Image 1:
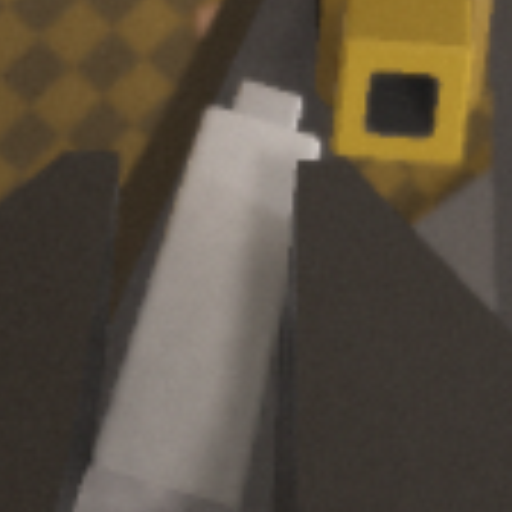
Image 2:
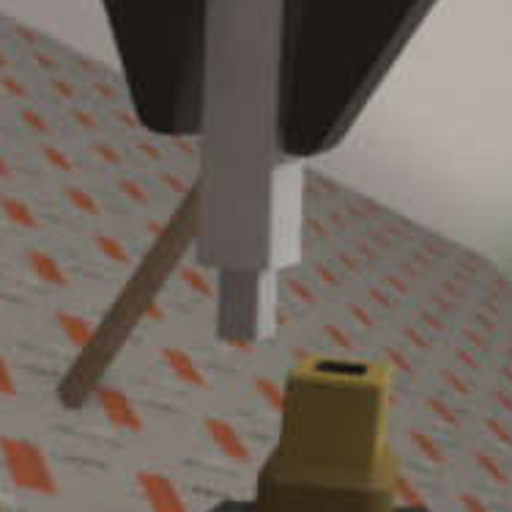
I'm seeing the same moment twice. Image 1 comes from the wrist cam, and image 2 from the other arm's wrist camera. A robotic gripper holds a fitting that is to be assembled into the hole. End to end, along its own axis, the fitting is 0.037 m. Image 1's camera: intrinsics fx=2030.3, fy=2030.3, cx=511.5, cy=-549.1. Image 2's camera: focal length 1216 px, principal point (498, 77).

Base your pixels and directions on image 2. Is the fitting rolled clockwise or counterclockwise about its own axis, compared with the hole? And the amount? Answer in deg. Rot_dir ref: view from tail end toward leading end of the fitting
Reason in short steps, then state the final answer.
Across its leading end, its midline runs from (224, 334) to (267, 338)
Matched to the hole, that would run from (222, 335) to (268, 337)
So it's rolled about 12° clockwise
So: clockwise, 12°
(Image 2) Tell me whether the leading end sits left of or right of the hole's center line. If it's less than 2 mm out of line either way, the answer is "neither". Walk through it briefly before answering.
Leading end at (245, 336), hole at (341, 367)
Gap along the axis ≈ 1.9 mm
Pushed straight in, it lands at (243, 358)
Its miss has a component of 98.6 px left
Scale that way ≈ 11.57 px/mm
Offset = 98.6 / 11.57 = 8.5 mm
So: left
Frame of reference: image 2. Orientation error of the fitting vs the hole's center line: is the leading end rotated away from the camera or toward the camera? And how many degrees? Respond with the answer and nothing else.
toward, 1°
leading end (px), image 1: (264, 114)
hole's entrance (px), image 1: (401, 104)
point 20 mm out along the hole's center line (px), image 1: (397, 300)
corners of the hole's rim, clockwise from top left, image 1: (371, 71), (438, 77), (431, 137), (365, 132)
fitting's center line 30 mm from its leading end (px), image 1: (174, 442)
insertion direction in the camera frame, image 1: [-0.04, -0.22, 0.98]
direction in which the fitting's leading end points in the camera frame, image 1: [0.03, -0.21, 0.98]
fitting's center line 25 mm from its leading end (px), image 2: (256, 48)
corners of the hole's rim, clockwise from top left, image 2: (320, 360), (368, 365), (362, 376), (313, 370)
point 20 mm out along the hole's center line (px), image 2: (365, 138)
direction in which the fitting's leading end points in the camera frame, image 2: [-0.04, 1.00, -0.02]
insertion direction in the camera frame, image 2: [-0.10, 0.99, -0.01]
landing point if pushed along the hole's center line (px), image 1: (266, 98)
